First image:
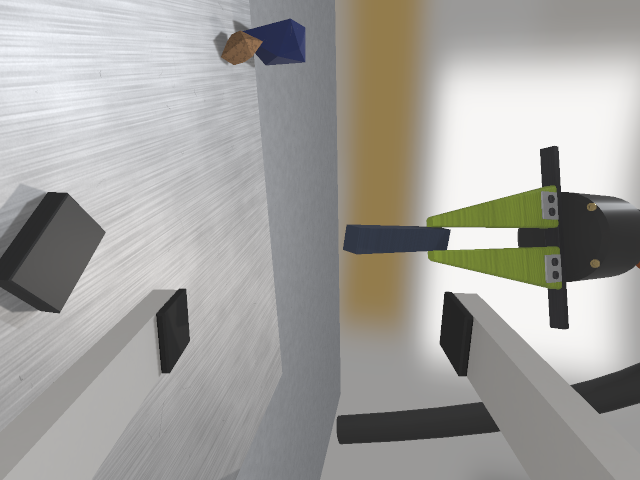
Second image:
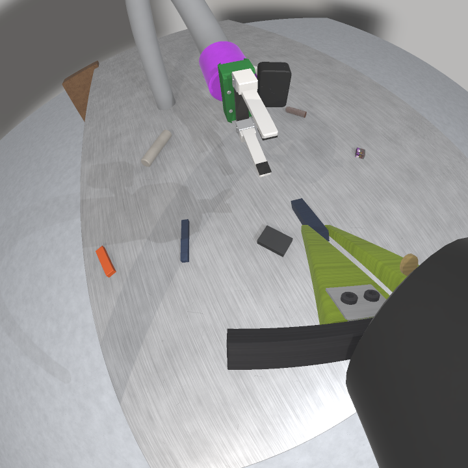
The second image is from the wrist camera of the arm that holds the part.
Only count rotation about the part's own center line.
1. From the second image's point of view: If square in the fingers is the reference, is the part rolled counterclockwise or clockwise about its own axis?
counterclockwise
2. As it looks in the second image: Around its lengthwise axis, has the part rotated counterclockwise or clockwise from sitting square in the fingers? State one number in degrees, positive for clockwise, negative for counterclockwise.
-15
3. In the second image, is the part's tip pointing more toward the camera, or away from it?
away
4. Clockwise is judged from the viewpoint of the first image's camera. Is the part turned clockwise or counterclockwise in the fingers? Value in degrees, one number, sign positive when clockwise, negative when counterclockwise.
+15
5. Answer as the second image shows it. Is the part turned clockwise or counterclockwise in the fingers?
counterclockwise
